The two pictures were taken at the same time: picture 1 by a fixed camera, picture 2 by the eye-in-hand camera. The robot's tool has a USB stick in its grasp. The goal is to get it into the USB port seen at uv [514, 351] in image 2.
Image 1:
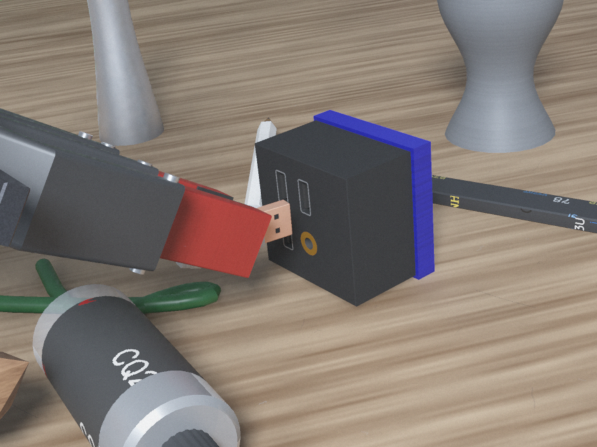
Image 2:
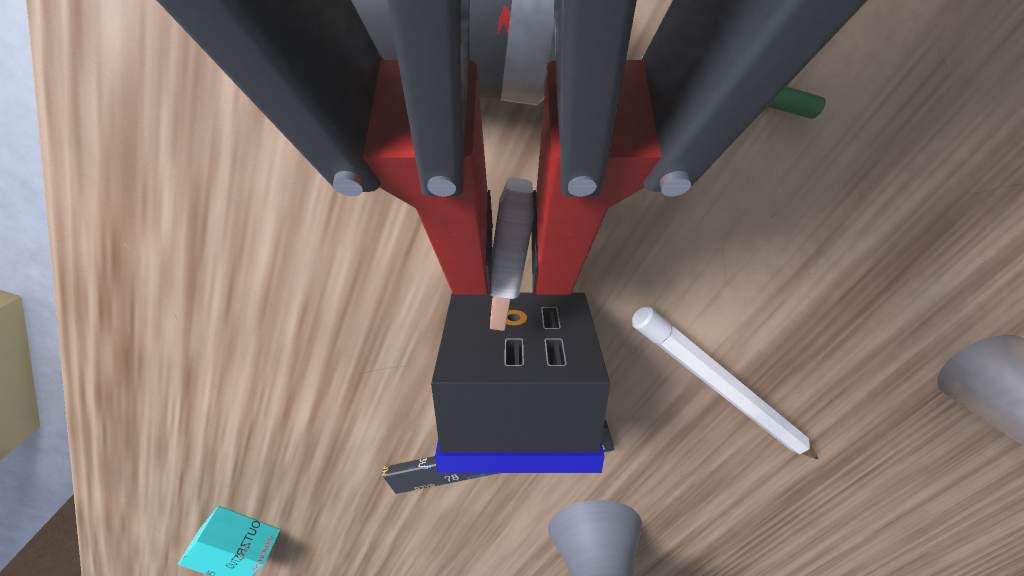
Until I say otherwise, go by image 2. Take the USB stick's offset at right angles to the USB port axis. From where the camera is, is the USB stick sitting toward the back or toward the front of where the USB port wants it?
back
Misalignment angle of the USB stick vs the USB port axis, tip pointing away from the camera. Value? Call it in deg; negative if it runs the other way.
1
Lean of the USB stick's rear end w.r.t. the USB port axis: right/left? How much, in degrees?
9 deg right
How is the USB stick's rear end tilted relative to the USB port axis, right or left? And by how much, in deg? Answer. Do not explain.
9 deg right
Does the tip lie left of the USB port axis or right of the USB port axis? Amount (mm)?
4.9 mm left
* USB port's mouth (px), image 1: (304, 197)
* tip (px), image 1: (288, 216)
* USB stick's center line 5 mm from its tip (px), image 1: (275, 220)
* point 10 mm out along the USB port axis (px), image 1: (282, 206)
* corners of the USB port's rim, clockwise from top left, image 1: (298, 179), (307, 183), (310, 215), (301, 211)
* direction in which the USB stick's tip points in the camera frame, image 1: [0.86, -0.28, 0.43]
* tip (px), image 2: (497, 318)
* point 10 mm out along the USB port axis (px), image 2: (514, 326)
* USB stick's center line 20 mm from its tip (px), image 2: (507, 261)
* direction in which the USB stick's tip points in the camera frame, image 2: [-0.15, 0.83, 0.53]
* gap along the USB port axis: 11.6 mm
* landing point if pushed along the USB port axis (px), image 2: (498, 348)
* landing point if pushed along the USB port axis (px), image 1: (313, 205)
